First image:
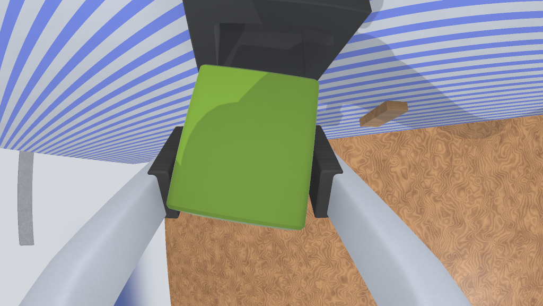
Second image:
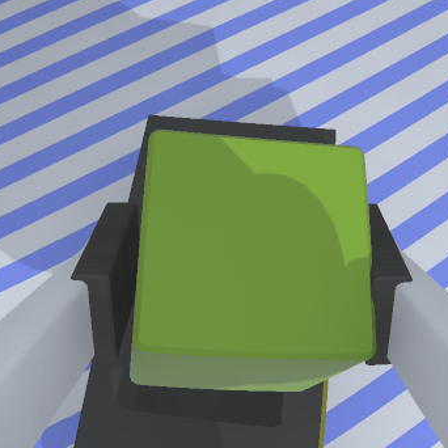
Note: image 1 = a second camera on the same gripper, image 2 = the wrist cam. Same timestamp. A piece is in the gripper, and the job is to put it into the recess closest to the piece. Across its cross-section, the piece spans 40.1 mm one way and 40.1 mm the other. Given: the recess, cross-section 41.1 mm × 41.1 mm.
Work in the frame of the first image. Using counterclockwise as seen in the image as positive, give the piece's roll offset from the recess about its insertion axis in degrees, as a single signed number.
6.0

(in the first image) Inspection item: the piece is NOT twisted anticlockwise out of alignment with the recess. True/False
False

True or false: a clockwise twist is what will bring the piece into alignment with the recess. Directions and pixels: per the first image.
True

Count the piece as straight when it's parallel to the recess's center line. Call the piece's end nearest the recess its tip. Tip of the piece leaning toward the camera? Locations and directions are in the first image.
No

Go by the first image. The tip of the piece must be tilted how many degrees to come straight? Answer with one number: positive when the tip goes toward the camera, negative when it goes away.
+7.9°

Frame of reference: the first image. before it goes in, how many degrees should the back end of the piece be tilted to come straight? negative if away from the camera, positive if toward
-7.9°

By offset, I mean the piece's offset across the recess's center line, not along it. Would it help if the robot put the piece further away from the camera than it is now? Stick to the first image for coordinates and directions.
No

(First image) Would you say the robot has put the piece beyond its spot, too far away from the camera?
Yes

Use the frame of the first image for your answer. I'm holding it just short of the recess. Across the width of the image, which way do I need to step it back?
To the right.

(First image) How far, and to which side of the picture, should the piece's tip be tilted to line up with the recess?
9.8° to the left
